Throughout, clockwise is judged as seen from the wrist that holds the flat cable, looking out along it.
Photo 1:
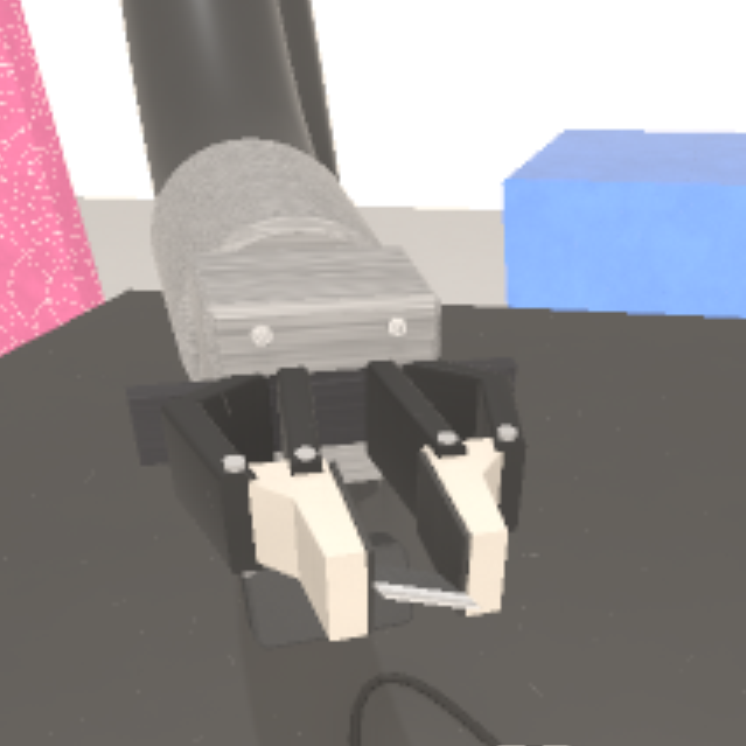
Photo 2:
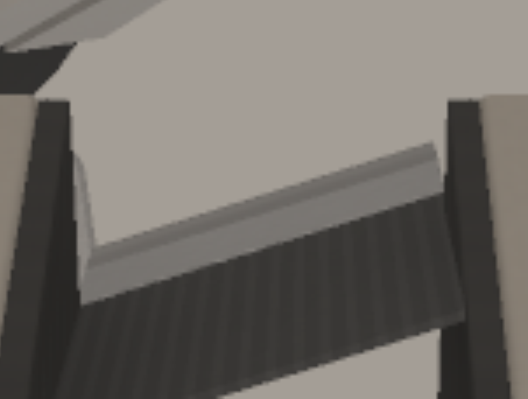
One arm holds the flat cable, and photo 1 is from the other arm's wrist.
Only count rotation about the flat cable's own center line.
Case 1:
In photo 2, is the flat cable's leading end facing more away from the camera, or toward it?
Away
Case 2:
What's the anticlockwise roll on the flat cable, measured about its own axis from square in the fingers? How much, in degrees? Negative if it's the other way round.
17.5
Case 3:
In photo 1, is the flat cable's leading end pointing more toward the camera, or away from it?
Toward
